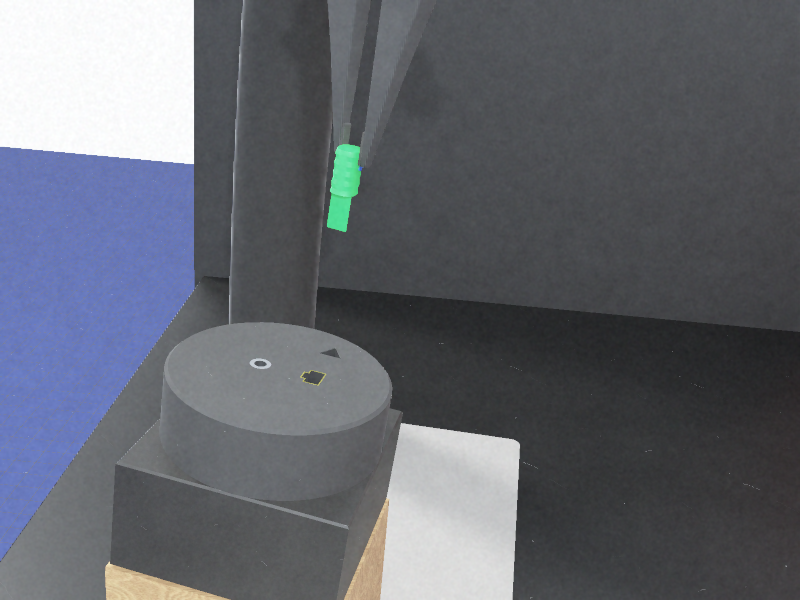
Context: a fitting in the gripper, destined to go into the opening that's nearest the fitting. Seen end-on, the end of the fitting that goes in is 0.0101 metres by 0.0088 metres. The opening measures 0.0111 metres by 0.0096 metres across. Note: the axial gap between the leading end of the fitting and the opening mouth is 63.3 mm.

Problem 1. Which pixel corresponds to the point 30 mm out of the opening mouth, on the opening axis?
(340, 298)

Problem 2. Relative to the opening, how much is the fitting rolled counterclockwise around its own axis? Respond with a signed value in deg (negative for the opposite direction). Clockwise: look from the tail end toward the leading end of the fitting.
-6

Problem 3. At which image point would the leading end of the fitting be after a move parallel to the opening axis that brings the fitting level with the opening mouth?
(321, 344)

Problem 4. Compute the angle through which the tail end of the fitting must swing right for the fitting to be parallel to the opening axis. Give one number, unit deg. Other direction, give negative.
0

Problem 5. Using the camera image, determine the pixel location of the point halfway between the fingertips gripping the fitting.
(351, 160)

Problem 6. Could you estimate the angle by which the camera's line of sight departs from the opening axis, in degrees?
63 degrees

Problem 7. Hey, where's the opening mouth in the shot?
(331, 353)

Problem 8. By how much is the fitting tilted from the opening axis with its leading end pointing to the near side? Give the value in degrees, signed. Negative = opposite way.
0

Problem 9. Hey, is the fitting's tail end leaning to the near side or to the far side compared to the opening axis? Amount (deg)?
0 degrees

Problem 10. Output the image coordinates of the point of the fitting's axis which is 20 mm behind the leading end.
(344, 188)

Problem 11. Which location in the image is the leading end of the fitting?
(338, 228)

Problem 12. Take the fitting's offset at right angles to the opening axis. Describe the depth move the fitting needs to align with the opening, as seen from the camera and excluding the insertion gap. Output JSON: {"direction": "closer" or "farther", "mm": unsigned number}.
{"direction": "closer", "mm": 8.2}

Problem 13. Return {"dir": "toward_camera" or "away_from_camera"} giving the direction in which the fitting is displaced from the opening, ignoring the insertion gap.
{"dir": "away_from_camera"}

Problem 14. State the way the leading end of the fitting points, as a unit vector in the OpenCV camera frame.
[-0.17, 0.91, 0.39]
